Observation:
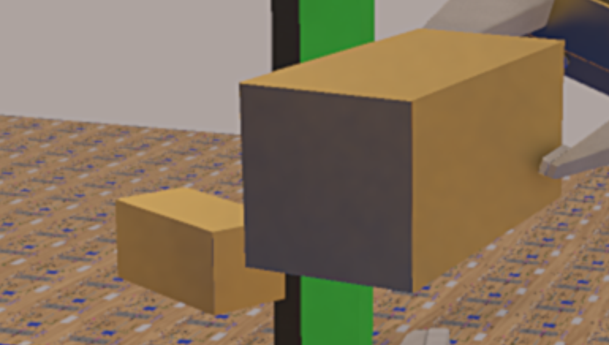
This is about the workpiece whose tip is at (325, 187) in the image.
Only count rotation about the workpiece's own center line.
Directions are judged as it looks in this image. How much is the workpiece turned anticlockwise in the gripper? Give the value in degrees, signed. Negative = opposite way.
19.0
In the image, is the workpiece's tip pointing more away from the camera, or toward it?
toward
